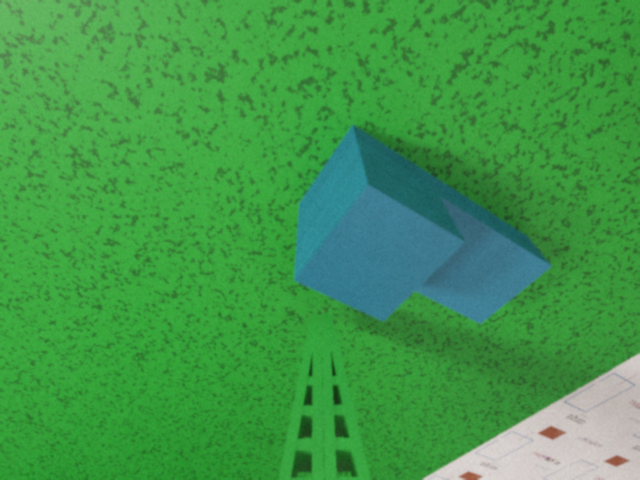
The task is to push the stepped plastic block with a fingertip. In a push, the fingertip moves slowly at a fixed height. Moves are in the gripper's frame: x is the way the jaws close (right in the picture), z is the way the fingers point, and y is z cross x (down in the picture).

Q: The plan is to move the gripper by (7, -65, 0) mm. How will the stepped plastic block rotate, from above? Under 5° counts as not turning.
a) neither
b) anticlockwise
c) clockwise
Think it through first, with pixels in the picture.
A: The push goes from (321, 325) to (341, 168).
In the picture, it goes mostly up.
The center of mass is at (408, 234).
The push's line passes left of the center of mass.
Pushing up, left of the center of mass, turns it clockwise.
Answer: c

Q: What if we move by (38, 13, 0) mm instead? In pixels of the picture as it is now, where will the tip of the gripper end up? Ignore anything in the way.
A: (415, 345)
